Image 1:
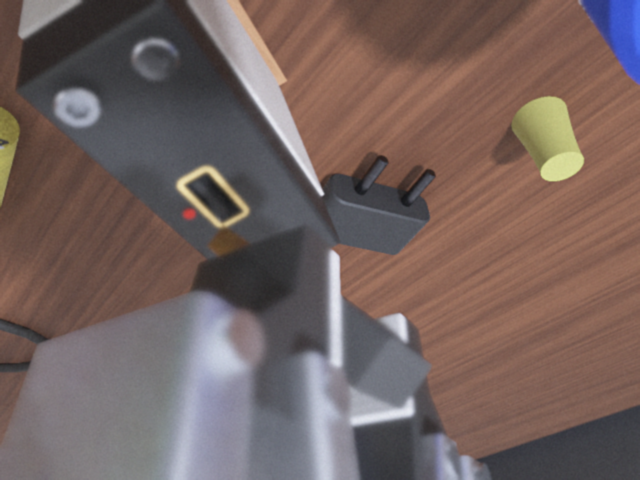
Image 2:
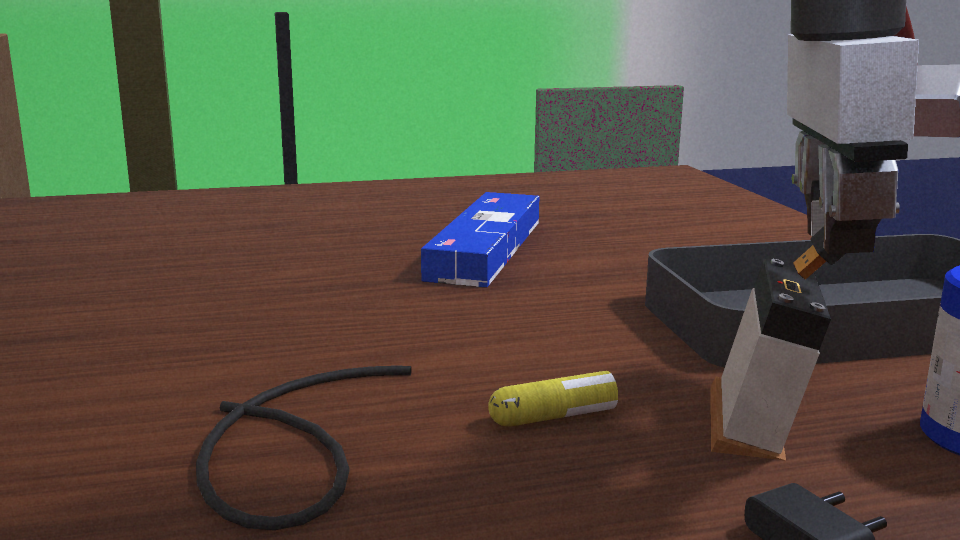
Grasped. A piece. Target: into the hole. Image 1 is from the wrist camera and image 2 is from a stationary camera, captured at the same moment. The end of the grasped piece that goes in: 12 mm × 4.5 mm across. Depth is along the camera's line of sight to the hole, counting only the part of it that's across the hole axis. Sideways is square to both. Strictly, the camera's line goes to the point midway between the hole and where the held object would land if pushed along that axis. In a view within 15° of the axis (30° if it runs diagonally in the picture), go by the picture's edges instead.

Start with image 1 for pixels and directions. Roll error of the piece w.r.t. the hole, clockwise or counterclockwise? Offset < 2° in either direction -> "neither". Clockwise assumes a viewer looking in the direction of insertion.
Counterclockwise
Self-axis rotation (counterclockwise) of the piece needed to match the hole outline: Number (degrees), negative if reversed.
-8
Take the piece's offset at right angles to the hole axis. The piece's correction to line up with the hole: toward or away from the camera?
Toward
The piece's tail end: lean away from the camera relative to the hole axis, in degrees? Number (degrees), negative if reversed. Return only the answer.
-11
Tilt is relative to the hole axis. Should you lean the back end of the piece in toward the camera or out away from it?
away
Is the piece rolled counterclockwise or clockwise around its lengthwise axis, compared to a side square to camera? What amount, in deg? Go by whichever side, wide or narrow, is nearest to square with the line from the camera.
Counterclockwise, 4°
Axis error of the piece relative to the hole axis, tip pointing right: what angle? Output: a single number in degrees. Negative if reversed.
-26
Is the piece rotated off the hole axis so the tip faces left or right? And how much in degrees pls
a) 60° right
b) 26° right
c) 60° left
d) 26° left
d
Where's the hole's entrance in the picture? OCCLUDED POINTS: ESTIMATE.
(214, 198)
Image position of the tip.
(235, 248)
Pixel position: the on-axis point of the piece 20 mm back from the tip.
(309, 307)
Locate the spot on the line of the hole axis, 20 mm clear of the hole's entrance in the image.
(234, 286)
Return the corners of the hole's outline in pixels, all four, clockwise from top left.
(181, 184), (207, 169), (245, 211), (221, 224)
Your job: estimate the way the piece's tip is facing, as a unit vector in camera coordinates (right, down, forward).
[-0.65, -0.43, 0.62]
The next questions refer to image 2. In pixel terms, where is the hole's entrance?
(792, 286)
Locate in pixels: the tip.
(799, 271)
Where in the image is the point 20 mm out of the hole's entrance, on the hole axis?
(807, 244)
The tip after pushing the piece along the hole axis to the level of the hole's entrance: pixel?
(792, 289)
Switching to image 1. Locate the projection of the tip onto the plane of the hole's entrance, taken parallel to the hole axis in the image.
(227, 214)
